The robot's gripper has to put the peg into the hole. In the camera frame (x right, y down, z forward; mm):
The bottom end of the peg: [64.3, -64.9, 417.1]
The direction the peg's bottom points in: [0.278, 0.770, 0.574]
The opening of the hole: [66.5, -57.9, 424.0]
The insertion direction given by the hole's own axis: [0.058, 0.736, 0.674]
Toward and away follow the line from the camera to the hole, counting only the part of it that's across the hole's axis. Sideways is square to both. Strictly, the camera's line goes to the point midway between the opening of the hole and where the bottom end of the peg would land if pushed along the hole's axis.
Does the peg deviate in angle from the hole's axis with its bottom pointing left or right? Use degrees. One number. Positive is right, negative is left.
+14
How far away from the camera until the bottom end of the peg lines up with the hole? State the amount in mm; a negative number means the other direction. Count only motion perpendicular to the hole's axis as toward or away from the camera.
+0.6
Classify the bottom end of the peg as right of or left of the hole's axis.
left
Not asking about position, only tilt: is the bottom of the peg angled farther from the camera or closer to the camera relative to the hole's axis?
closer
